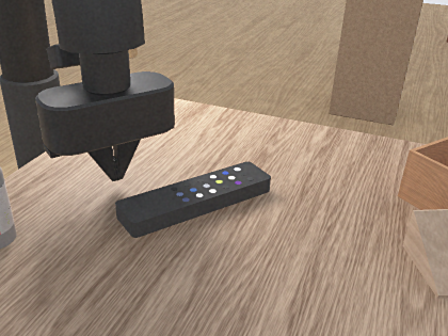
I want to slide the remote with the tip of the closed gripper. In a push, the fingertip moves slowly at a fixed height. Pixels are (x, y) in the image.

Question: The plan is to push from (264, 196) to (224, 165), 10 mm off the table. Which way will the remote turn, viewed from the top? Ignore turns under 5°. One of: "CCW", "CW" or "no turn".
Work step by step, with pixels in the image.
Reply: In the image, it goes mostly left.
The center of mass is at (196, 196).
The push's line passes above the center of mass.
Pushing left, above the center of mass, turns it counterclockwise.
Answer: CCW
